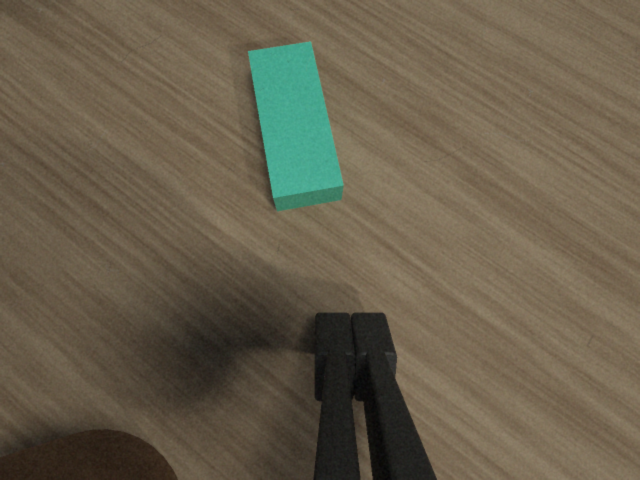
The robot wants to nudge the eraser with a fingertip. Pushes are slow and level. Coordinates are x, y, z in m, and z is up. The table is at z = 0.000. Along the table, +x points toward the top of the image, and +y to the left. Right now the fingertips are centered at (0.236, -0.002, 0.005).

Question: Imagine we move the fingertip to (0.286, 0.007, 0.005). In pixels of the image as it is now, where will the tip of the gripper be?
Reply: (320, 188)

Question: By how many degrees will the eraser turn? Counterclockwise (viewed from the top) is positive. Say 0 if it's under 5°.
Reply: 0

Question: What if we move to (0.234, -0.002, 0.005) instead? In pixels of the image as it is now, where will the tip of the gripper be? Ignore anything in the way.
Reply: (349, 340)
